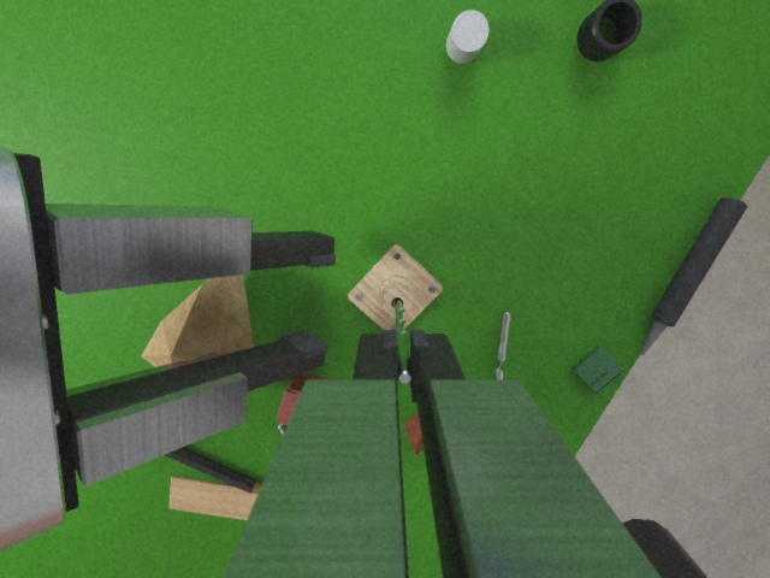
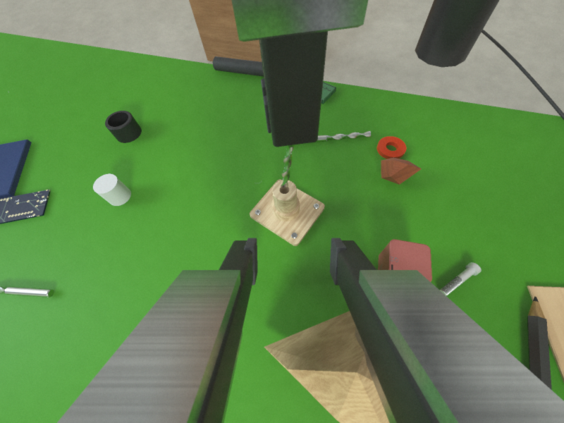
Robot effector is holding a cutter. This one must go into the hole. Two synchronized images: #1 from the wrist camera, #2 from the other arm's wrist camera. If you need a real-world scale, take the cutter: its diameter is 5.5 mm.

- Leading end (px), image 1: (399, 305)
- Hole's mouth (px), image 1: (397, 303)
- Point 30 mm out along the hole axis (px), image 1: (399, 320)
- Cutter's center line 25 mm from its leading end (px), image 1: (400, 324)
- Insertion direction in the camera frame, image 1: [0.00, -0.23, 0.97]
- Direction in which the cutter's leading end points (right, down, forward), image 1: [0.01, -0.34, 0.94]
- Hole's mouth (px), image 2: (284, 189)
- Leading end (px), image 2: (284, 185)
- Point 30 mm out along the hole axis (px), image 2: (282, 161)
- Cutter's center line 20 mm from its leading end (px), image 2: (286, 167)
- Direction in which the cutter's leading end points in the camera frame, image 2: [-0.06, 0.48, 0.88]
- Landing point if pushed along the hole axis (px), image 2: (284, 188)
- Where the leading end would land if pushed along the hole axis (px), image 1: (399, 303)
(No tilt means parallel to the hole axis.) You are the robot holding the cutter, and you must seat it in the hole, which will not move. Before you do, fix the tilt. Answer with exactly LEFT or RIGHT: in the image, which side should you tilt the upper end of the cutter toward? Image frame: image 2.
LEFT
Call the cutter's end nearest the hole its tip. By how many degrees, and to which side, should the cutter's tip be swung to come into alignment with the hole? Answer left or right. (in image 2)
6.6 degrees, right
